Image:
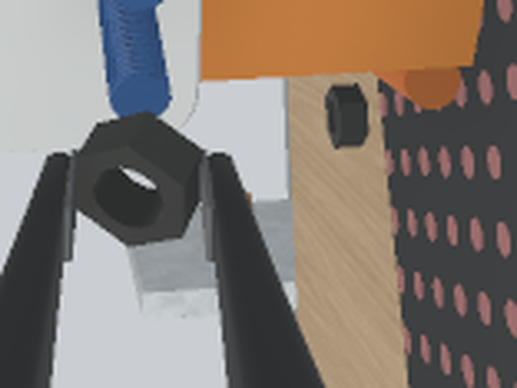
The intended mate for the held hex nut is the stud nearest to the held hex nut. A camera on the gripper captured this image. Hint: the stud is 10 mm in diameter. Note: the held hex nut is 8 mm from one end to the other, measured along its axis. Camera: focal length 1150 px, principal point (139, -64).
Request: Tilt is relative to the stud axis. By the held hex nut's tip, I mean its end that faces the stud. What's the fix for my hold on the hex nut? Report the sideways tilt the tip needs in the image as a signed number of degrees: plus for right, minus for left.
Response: -26°
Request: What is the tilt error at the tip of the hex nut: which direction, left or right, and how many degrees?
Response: Right, 26°
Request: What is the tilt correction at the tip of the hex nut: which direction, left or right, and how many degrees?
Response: Left, 26°
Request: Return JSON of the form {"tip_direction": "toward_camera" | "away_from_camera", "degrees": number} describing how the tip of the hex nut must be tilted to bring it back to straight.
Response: {"tip_direction": "toward_camera", "degrees": 4}
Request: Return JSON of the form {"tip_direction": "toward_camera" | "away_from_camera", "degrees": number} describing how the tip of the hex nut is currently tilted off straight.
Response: {"tip_direction": "away_from_camera", "degrees": 4}
